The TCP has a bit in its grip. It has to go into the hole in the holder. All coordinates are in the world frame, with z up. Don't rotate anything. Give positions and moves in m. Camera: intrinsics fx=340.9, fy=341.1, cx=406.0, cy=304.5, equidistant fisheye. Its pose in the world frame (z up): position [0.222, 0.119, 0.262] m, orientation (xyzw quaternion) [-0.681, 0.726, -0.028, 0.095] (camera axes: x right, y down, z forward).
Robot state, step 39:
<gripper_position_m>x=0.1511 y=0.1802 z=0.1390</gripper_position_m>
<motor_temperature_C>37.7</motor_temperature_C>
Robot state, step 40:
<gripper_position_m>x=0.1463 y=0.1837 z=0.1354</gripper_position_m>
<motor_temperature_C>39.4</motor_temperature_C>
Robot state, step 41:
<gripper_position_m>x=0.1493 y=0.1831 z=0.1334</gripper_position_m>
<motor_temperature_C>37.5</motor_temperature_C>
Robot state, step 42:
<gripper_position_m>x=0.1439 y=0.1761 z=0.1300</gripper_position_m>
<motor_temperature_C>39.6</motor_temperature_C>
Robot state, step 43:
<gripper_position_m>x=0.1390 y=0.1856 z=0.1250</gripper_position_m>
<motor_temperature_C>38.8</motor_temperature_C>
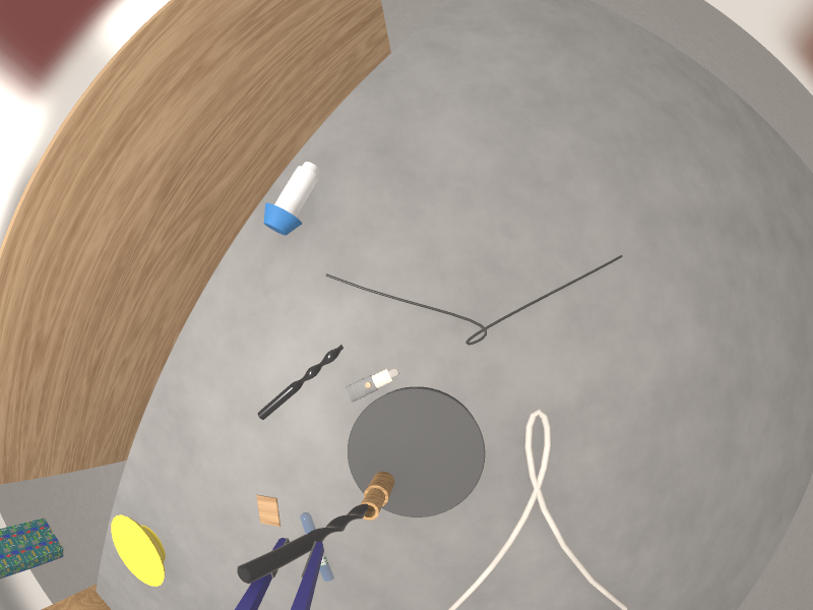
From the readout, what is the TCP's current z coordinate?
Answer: 0.1250
